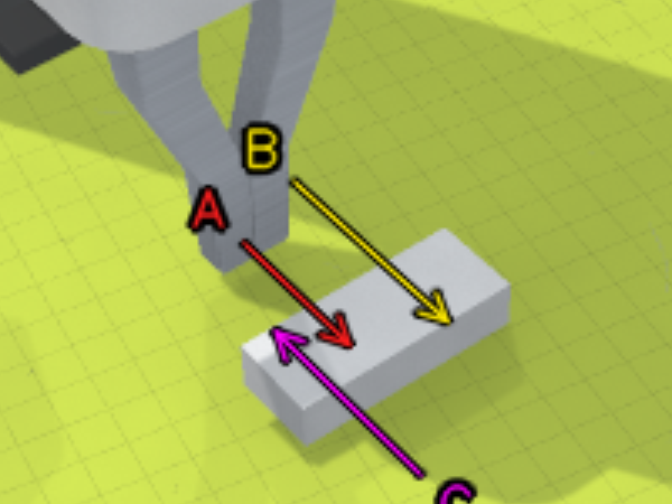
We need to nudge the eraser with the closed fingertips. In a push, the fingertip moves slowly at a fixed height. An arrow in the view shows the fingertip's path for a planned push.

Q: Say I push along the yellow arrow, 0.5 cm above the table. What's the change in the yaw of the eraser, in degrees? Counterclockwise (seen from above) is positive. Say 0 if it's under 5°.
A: -35
